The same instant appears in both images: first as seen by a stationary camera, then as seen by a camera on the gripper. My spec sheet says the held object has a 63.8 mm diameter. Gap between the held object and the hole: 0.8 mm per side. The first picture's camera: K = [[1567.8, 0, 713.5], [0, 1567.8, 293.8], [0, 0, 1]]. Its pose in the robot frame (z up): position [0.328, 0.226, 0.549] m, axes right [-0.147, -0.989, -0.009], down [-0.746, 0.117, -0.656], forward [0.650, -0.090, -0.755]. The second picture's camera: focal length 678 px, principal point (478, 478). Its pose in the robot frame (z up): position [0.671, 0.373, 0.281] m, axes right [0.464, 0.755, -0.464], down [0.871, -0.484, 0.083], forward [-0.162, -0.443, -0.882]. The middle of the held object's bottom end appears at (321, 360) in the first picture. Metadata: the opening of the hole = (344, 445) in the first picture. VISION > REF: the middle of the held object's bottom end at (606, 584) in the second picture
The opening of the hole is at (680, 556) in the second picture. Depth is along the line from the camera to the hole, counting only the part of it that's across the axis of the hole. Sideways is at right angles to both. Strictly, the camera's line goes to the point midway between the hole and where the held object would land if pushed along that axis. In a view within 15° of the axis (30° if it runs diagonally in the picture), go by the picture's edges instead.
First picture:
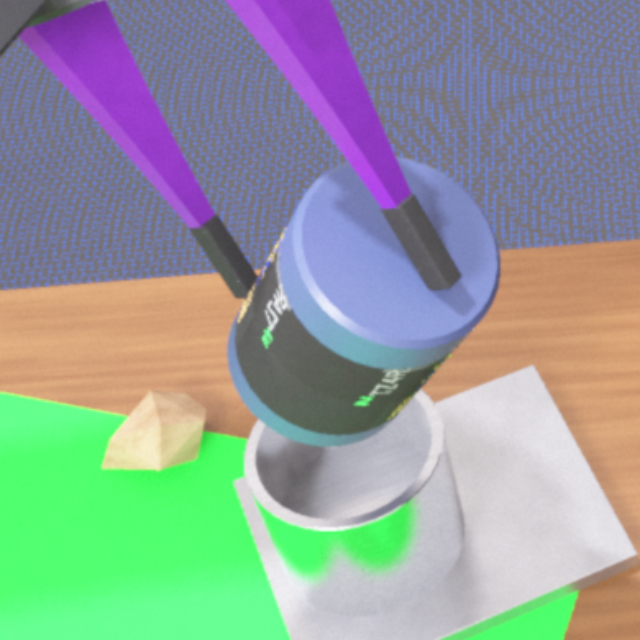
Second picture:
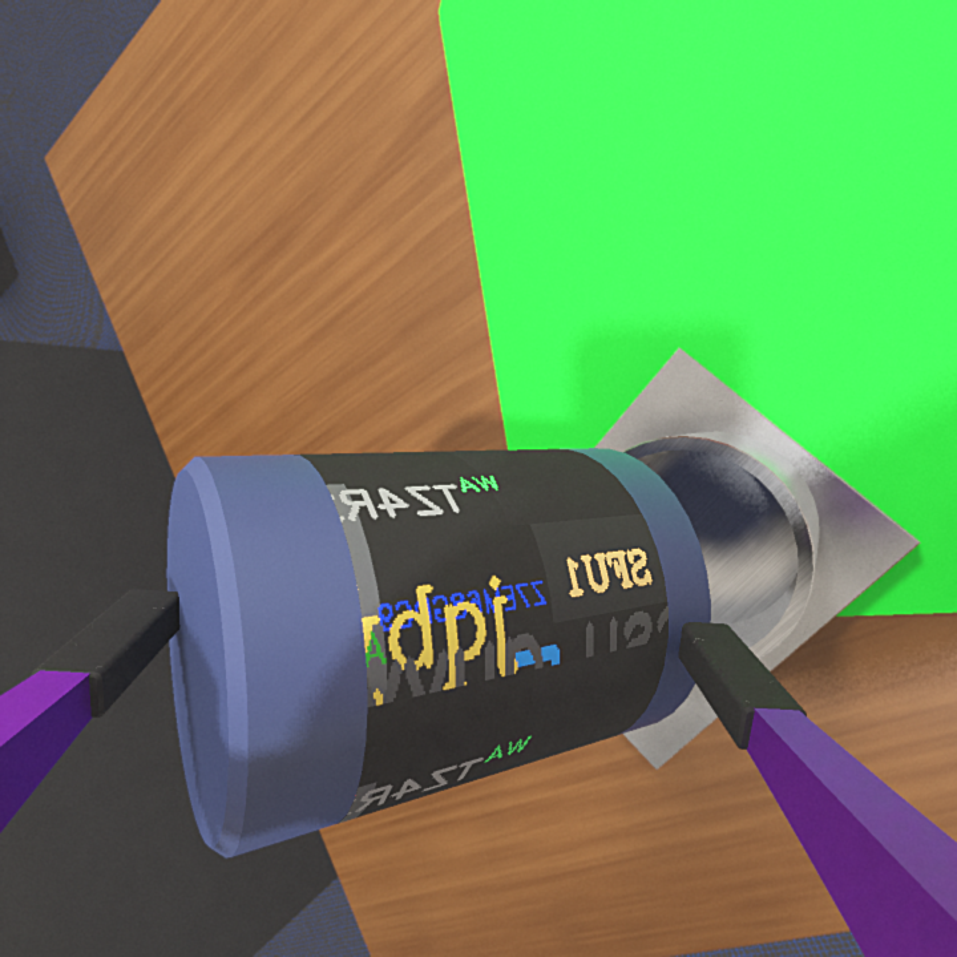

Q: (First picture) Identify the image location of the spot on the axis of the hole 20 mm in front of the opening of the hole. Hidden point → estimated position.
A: (333, 413)
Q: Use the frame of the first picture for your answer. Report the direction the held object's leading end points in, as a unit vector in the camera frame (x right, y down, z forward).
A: [-0.46, 0.41, 0.79]
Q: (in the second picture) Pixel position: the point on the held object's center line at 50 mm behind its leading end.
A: (413, 614)
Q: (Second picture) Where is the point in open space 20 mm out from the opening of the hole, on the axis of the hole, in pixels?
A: (666, 569)
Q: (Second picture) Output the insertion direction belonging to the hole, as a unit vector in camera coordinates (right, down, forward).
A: [0.46, -0.08, 0.88]
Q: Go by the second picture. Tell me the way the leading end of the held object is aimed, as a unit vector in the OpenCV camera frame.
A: [0.85, -0.04, 0.52]
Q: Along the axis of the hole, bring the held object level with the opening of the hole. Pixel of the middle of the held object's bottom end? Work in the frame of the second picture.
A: (661, 543)
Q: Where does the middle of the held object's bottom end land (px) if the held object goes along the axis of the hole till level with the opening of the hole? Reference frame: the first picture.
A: (351, 457)
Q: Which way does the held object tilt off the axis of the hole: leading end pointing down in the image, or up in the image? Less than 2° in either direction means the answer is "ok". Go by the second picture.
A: ok
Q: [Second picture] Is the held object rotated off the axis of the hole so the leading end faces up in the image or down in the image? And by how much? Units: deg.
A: 0°
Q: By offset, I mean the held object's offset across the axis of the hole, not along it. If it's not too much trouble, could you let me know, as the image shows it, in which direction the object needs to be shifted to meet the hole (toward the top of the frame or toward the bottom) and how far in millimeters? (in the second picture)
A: Toward the bottom of the frame, 3.8 mm
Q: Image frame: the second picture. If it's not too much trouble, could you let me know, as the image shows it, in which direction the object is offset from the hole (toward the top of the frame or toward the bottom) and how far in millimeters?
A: Toward the top of the frame, 3.8 mm
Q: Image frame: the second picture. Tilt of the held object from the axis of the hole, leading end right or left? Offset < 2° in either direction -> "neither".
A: right
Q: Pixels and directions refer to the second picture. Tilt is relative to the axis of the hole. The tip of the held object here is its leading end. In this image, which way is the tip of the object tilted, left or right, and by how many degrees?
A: Right, 31 degrees
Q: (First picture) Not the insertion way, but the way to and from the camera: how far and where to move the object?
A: 6.7 mm farther from the camera
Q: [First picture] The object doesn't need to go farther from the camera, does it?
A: Yes, it does.
